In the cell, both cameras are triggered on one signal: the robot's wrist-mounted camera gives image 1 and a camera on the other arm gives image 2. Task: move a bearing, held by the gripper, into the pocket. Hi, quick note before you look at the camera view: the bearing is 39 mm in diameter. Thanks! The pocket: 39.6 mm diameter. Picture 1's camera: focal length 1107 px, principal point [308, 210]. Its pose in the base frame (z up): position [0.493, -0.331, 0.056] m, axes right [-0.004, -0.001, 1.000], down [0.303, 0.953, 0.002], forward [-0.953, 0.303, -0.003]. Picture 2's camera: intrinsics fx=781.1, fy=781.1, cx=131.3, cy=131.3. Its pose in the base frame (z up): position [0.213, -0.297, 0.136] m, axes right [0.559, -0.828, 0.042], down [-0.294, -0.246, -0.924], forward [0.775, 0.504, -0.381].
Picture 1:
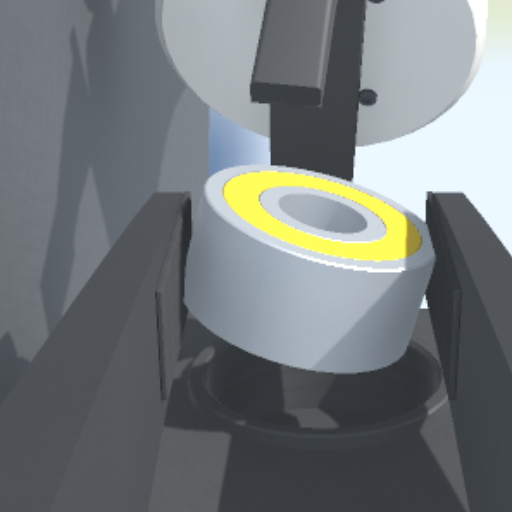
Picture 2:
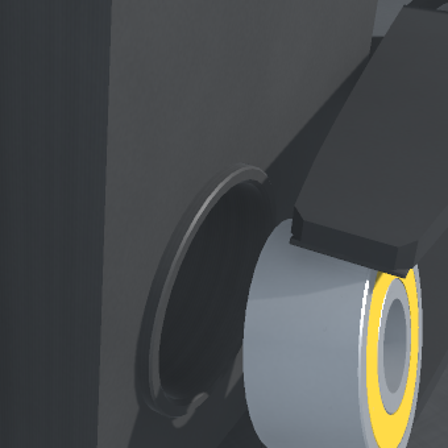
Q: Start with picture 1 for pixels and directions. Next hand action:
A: Tilt the bearing's tail end 15° left and 3° to the far side, pivoting on its leading end. Shift the bearing 4.5 mm right and 2.8 mm to the far side. Then slide it straight in.
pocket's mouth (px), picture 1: [321, 369]
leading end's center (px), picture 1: [295, 309]
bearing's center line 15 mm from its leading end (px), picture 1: [318, 228]
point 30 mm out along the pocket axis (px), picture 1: [322, 203]
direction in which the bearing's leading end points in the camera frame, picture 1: [-0.25, 0.90, 0.35]
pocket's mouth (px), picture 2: [221, 292]
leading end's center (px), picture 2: [290, 331]
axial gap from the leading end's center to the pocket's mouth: 12.4 mm
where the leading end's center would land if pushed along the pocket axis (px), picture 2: [226, 306]
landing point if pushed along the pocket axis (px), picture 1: [295, 376]
